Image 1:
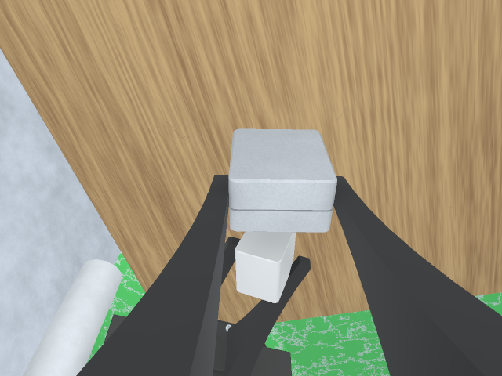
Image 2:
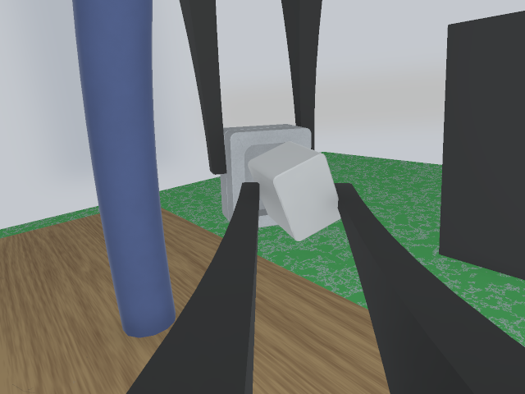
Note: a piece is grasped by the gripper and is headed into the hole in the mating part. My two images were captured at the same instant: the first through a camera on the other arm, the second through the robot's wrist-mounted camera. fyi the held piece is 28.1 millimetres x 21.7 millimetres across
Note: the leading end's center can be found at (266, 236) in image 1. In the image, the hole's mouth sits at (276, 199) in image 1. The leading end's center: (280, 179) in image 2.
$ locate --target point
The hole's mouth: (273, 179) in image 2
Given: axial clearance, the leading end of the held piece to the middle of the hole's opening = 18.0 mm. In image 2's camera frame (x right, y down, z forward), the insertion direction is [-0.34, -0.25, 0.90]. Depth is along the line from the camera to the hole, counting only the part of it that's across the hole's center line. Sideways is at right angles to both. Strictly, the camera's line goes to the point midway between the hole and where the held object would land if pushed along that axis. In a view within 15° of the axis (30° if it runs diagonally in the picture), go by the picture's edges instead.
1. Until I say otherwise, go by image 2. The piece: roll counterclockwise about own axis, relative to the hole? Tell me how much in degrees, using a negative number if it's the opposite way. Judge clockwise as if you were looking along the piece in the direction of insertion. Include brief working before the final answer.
Across its leading end, its midline runs from (258, 190) to (300, 169)
Matched to the hole, that would run from (257, 182) to (302, 177)
So it's rolled about 21° counterclockwise
Answer: 21
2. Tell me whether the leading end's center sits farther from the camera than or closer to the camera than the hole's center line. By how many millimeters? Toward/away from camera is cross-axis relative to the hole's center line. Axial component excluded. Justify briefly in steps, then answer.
Image 2: leading end at (280, 179), hole at (273, 179)
Image 1: leading end at (266, 236), hole at (276, 199)
Let g be the gap along the axis, d the offset away from image 2's camera, and s the offset downward in image 2
s ≈ -1.5 mm
In image 2 it looks 2.5 mm out along the axis: 0.43 g + 0.9 d + 0.01 s = 2.5
In image 1 it looks 17.5 mm out along the axis: 0.83 g - 0.35 d - 0.44 s = 17.5
Solving: g = 17.9 mm, d = -5.7 mm
Answer: closer, 5.7 mm
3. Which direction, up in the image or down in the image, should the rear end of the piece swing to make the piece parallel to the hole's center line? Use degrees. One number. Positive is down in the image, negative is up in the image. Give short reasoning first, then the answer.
Leading end at (280, 179)
20 mm back along its center line: (301, 192)
If it were straight, that would be at (300, 190)
The difference has a component of 1.5 px down in the image
At about 2.64 px/mm, that's 1.5 / 2.64 = 0.6 mm
Its rear end leans asin(0.6 / 20) = 2° that way, so its leading end points up in the image
Answer: -2
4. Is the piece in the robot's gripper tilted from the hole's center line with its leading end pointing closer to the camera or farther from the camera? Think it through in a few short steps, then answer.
Leading end at (280, 179)
20 mm back along its center line: (301, 192)
If it were straight, that would be at (300, 190)
The difference has a component of 1.5 px farther from the camera
At about 2.29 px/mm, that's 1.5 / 2.29 = 0.7 mm
Its rear end leans asin(0.7 / 20) = 2° that way, so its leading end points closer to the camera
Answer: closer
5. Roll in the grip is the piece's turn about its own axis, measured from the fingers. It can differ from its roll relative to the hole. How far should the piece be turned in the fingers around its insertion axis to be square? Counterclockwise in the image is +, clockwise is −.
-22°
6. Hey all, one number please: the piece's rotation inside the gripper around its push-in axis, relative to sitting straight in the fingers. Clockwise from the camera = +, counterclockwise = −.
-22°
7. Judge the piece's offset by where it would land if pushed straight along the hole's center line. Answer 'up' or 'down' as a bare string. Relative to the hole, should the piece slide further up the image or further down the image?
down
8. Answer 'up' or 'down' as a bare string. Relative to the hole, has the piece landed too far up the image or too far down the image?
up
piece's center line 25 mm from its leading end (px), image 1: (265, 273)
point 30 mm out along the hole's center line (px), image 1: (273, 249)
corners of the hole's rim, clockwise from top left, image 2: (243, 145), (300, 141), (299, 210), (246, 218)
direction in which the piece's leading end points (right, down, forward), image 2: [-0.36, -0.29, 0.89]
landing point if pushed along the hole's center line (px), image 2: (265, 171)
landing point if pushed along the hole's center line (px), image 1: (268, 204)
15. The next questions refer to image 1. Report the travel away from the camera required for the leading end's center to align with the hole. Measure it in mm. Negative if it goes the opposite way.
4.6
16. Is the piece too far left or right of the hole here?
left
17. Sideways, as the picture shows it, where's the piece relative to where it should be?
Too far left
